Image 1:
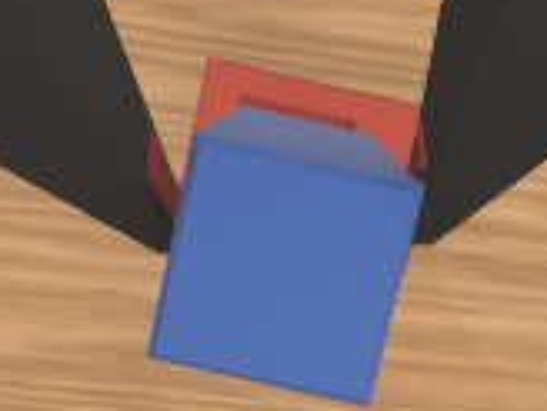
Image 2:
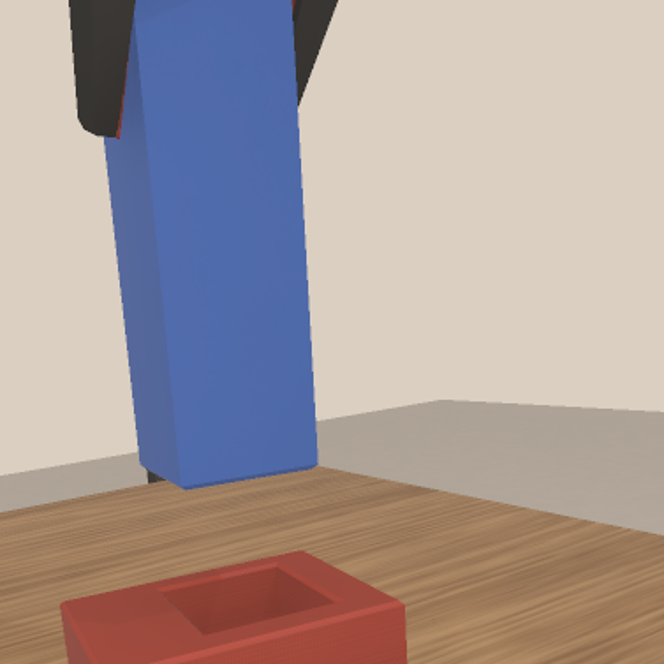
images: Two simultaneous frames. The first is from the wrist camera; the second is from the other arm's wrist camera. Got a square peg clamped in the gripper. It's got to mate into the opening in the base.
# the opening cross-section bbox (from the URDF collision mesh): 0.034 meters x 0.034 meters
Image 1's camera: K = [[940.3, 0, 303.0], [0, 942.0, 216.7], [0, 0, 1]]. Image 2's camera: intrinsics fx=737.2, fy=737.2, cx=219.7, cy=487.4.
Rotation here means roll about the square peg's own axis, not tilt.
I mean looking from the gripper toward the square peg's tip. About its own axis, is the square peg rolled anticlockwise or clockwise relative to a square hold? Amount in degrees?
clockwise, 15°
